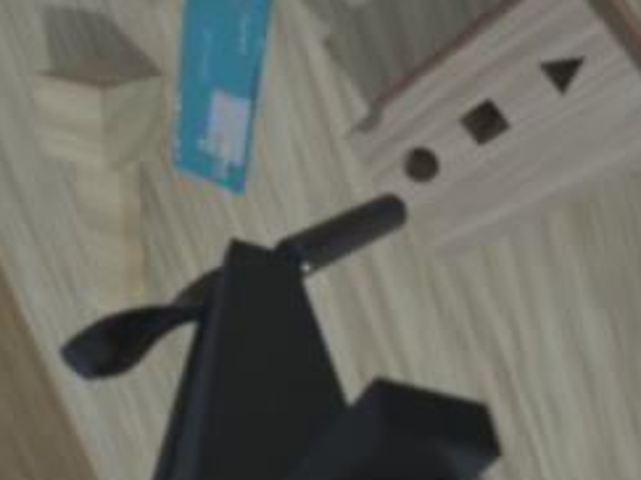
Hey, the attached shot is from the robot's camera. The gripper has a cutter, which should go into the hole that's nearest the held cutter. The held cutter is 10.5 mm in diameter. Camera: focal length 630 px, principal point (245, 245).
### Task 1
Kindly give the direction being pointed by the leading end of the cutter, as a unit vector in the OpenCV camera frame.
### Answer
[0.68, -0.29, 0.67]
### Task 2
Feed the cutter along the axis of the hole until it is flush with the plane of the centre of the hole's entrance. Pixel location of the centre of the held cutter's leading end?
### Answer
(422, 167)
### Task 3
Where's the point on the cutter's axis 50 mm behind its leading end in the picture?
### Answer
(272, 269)
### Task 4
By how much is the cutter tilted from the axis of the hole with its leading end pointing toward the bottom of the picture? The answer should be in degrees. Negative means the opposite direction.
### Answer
8
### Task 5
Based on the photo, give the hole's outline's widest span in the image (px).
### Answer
38 px
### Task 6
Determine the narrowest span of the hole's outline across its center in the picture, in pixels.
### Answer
34 px
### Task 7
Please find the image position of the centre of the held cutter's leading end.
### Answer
(392, 210)
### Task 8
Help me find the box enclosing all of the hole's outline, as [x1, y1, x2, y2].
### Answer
[401, 148, 438, 182]
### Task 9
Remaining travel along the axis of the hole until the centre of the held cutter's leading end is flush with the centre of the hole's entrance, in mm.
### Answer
30 mm
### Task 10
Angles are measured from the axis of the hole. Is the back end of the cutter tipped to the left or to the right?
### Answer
left
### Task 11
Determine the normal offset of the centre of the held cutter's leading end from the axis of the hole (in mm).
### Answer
1 mm
